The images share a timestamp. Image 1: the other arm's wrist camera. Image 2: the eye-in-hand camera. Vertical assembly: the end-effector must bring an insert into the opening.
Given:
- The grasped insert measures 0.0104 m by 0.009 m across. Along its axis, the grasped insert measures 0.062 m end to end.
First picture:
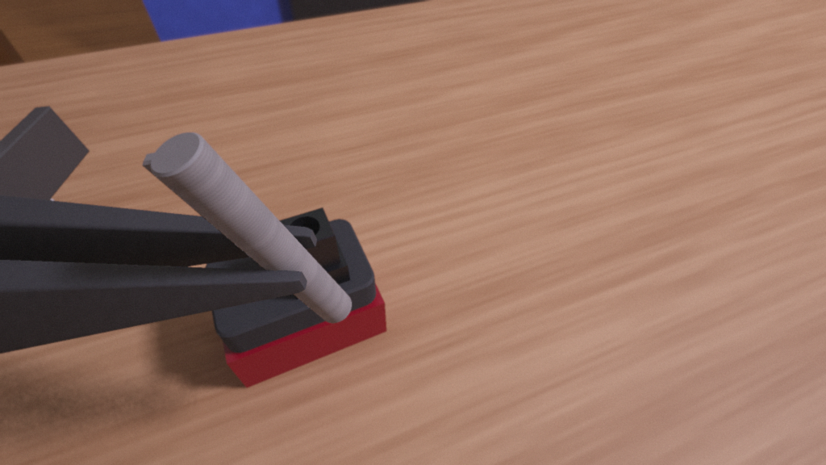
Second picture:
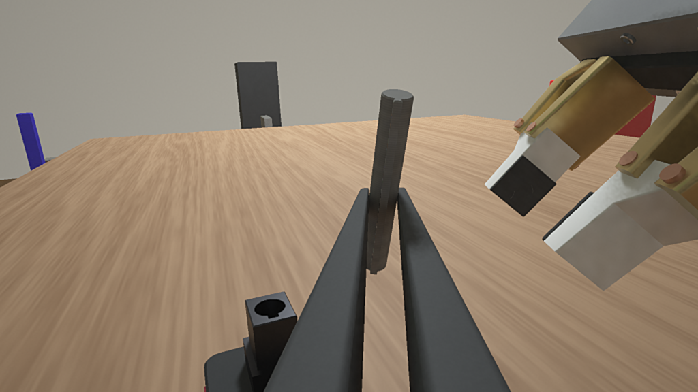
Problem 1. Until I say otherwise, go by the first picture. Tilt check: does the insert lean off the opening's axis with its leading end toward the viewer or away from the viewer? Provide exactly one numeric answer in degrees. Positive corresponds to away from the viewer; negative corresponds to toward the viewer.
0
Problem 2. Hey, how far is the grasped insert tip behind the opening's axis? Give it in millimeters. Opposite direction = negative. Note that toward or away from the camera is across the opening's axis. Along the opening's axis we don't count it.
-37.7
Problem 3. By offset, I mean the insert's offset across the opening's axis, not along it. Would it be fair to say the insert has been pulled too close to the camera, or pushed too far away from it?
pulled
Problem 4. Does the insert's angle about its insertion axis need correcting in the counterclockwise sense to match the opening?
Yes.
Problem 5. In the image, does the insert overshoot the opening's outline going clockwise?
Yes.
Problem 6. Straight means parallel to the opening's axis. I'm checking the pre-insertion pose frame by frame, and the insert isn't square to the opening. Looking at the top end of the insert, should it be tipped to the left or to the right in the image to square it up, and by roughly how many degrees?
To the right, about 17°
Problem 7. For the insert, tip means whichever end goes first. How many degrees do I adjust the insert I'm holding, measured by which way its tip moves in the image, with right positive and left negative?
-17°
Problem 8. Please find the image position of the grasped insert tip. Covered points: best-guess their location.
[336, 307]
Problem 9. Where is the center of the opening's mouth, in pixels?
[304, 227]
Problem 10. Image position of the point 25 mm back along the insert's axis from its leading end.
[292, 265]
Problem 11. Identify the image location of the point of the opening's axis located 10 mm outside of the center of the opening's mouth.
[298, 207]
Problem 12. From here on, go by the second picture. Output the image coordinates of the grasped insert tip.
[373, 263]
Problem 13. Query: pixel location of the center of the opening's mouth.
[269, 307]
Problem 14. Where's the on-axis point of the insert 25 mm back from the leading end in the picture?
[382, 205]
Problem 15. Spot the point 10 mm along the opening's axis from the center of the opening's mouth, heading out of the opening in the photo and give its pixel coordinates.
[267, 280]
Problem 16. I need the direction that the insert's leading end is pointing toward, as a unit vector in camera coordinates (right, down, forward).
[-0.07, 0.84, 0.54]
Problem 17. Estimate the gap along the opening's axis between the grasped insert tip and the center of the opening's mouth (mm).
7.9 mm
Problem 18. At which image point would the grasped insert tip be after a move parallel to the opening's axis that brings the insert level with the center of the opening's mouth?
[374, 283]
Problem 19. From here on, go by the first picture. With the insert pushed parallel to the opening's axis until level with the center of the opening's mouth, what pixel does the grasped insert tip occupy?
[340, 321]
